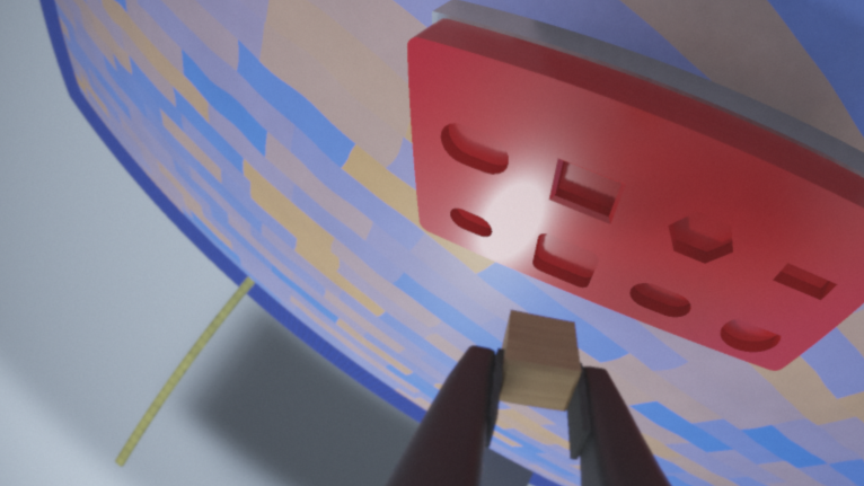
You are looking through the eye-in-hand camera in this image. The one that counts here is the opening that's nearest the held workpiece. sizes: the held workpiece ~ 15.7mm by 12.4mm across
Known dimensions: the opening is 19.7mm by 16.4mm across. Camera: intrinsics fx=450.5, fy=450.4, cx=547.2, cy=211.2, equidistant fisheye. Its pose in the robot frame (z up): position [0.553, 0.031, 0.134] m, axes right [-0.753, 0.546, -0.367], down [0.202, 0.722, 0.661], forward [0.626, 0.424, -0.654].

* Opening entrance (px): (585, 192)
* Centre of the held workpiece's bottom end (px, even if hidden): (537, 334)
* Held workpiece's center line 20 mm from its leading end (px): (536, 389)
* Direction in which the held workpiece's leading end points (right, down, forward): [-0.02, -0.35, 0.94]
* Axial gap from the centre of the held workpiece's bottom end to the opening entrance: 54.1 mm
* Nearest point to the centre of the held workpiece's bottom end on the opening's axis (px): (517, 329)
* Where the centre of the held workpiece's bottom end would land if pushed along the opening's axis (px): (601, 193)
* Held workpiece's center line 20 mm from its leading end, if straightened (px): (503, 404)
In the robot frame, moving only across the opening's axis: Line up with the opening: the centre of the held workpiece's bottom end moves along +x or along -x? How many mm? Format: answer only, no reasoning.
+x, 5.3 mm
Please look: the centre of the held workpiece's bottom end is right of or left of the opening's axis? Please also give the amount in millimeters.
Right, 4.9 mm
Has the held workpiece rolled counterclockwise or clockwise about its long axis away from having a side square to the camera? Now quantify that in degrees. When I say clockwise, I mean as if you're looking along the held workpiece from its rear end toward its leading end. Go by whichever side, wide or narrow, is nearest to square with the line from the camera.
Clockwise, 13°
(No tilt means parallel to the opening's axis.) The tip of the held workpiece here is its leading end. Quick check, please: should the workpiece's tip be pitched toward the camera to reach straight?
Yes
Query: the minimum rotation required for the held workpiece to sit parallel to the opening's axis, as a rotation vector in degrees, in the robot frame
[-8, 32, 0]
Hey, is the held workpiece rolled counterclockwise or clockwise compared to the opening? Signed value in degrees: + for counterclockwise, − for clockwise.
0
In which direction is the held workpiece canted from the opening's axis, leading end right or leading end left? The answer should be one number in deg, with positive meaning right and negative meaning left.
-13
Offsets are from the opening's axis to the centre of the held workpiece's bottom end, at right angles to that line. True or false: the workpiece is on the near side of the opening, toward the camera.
True
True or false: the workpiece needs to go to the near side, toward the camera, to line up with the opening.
False
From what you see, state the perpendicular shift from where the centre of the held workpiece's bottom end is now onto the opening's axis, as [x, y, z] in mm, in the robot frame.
[5.3, -2.0, 0.0]
